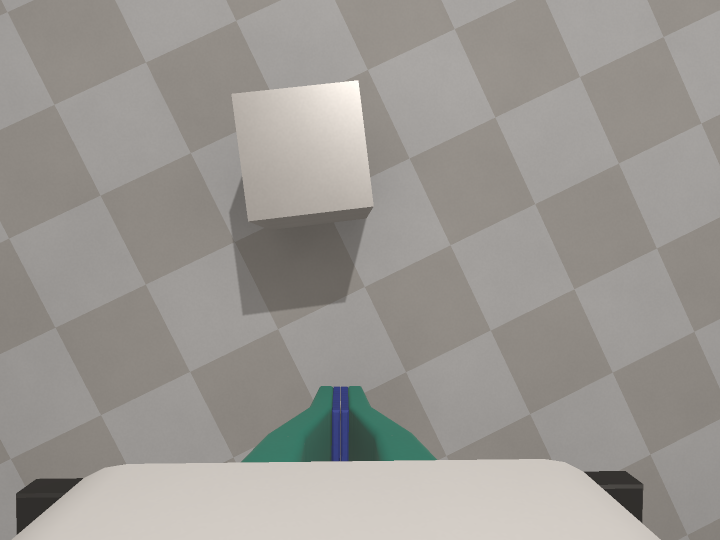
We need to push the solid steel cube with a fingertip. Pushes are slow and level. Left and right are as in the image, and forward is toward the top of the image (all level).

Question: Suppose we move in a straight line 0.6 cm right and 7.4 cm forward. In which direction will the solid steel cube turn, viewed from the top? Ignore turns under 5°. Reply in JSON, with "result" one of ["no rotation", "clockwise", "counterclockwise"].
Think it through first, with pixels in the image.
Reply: The push goes from (340, 414) to (357, 194).
In the image, it goes mostly up.
The center of mass is at (308, 164). Projected to the push's height, it's at (309, 168).
The push's line passes right of the center of mass.
Pushing up, right of the center of mass, turns it counterclockwise.
Answer: {"result": "counterclockwise"}
